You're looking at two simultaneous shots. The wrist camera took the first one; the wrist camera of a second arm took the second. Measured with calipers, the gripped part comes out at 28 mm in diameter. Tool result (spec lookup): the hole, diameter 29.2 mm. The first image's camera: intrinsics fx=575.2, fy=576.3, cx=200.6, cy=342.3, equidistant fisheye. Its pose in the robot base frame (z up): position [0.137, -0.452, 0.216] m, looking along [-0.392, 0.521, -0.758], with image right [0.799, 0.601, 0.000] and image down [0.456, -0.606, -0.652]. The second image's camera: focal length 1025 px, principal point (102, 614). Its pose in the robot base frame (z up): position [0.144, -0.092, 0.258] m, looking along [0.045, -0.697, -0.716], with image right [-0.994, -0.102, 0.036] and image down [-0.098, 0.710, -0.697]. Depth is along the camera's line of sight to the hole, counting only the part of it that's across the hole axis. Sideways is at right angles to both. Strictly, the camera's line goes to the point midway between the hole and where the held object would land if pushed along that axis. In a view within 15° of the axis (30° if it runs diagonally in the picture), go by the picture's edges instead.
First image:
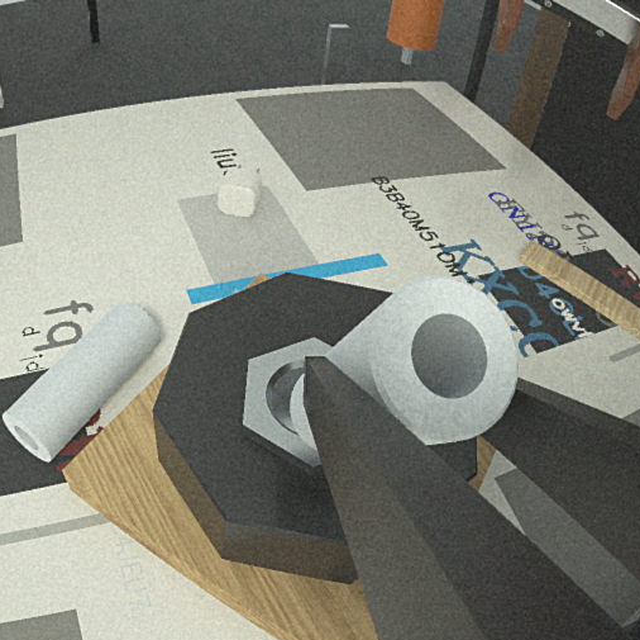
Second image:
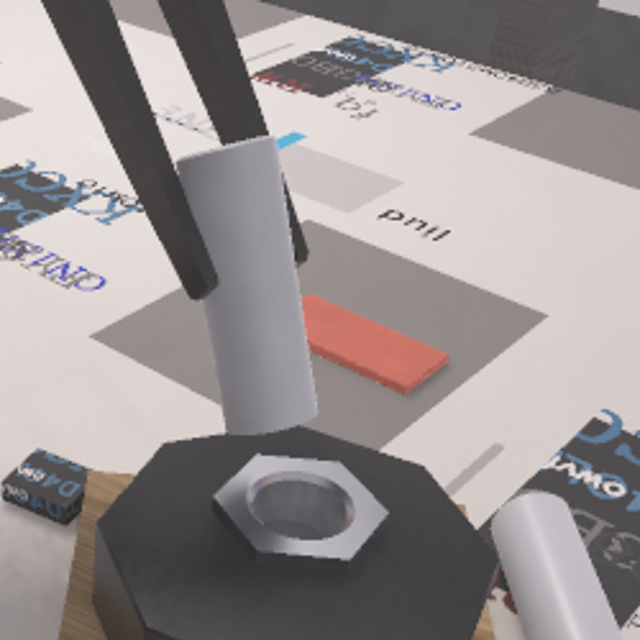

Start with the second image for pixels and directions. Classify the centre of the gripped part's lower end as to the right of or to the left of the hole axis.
Left

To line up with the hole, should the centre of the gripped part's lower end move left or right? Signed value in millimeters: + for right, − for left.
14

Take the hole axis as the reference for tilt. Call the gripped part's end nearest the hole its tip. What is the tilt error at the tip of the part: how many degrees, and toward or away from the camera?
20° toward the camera

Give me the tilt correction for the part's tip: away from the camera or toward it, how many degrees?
Away from the camera, 20°

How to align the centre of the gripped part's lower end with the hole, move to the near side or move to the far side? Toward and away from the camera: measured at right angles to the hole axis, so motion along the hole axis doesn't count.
Near side

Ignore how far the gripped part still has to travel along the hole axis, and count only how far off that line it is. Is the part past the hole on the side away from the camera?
Yes

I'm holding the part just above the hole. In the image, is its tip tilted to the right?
Yes

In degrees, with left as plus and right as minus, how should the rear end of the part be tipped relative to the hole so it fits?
-20°
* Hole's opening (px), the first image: (314, 397)
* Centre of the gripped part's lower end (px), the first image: (336, 407)
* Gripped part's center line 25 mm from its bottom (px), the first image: (361, 396)
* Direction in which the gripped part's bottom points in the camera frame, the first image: [-0.02, 0.21, 0.98]
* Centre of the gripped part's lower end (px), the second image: (271, 421)
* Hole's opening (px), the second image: (300, 504)
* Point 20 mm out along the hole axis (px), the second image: (312, 451)
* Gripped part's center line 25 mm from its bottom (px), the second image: (257, 338)
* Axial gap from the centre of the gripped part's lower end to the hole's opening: 20 mm
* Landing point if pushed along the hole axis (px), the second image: (261, 473)
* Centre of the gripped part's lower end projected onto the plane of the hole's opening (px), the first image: (325, 442)

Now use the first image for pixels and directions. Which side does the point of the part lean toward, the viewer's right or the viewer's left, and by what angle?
The viewer's left, 11°

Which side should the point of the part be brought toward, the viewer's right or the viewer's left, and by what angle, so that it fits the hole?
The viewer's right, 11°
